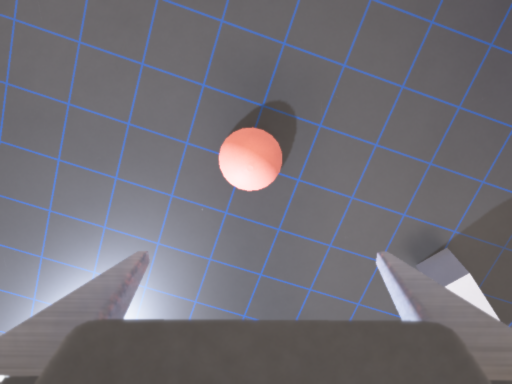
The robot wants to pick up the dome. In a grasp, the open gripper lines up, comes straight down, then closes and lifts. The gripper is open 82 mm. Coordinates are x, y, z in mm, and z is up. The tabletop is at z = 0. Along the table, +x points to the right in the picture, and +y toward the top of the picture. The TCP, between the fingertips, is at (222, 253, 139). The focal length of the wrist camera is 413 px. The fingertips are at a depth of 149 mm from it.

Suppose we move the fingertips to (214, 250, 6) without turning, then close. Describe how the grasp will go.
It's held firmly, and lifts cleanly.

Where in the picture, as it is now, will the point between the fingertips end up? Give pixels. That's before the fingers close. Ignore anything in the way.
(249, 161)

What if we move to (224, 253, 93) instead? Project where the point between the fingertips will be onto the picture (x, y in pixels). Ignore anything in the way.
(266, 207)

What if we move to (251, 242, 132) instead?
(337, 273)
